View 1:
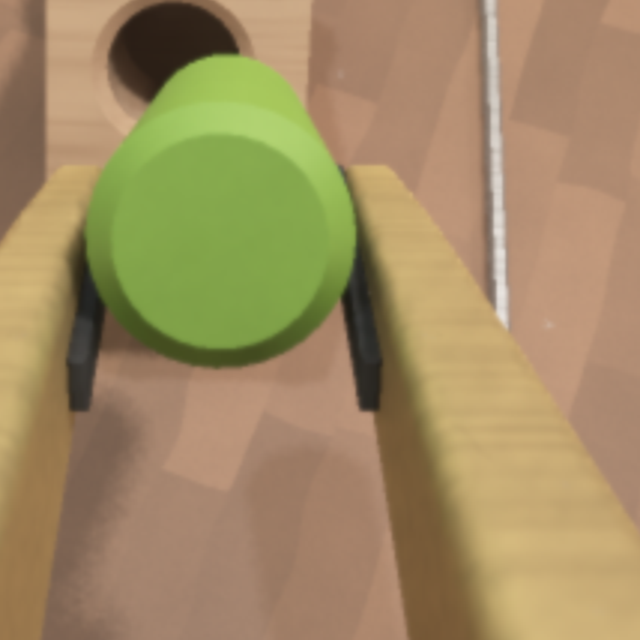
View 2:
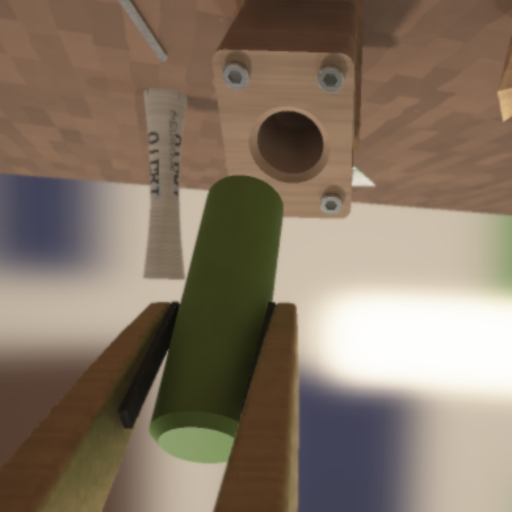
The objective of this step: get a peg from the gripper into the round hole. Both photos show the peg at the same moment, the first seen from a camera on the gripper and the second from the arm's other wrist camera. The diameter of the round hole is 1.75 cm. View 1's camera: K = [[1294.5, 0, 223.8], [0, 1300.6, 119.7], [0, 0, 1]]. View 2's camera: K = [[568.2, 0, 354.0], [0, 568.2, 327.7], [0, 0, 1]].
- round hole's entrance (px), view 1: [173, 71]
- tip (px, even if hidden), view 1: [227, 133]
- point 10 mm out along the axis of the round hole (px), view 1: [170, 90]
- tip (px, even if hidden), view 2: [246, 200]
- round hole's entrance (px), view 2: [289, 146]
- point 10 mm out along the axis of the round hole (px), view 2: [285, 165]
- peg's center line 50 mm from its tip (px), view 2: [211, 392]
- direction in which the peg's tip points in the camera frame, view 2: [0.01, -0.80, 0.60]
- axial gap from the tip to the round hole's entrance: 27.5 mm
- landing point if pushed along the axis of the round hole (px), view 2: [263, 145]
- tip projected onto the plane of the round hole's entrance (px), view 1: [227, 75]

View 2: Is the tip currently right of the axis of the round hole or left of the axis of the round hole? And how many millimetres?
left, 6.6 mm

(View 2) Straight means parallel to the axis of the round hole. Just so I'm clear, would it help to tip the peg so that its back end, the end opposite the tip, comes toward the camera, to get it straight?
Yes

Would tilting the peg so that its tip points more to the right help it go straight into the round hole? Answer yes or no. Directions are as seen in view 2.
yes

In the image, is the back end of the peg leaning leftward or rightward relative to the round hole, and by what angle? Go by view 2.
Rightward, 4°
